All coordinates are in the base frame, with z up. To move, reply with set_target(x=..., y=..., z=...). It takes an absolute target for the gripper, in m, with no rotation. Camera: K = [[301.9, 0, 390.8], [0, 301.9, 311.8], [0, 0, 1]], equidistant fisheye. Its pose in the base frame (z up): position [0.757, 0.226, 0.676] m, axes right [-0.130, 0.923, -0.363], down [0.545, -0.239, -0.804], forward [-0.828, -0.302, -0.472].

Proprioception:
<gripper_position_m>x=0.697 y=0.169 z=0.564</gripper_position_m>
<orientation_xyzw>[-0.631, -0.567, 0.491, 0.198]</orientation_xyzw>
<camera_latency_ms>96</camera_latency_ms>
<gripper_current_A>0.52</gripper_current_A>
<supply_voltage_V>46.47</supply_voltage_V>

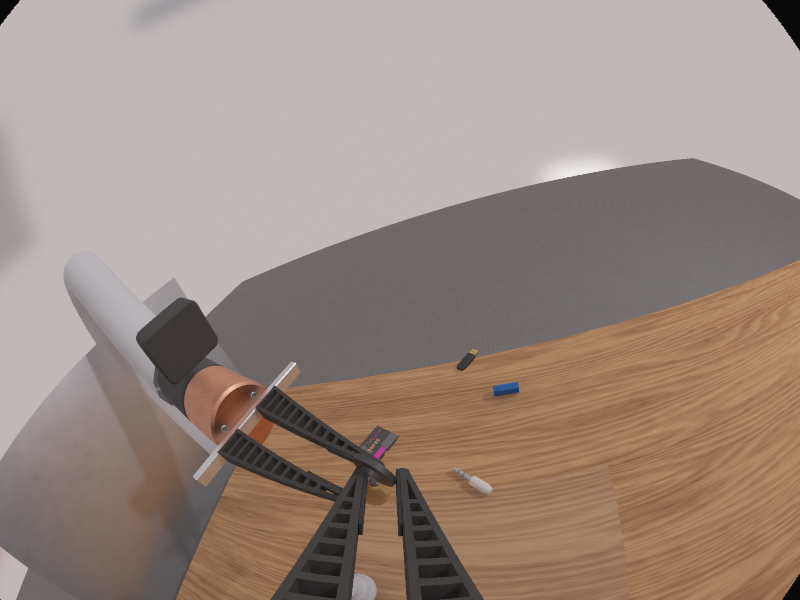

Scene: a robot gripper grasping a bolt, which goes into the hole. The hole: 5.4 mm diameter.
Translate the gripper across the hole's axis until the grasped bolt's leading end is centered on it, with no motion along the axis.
set_target(x=0.697, y=0.169, z=0.564)
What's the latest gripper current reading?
0.52 A
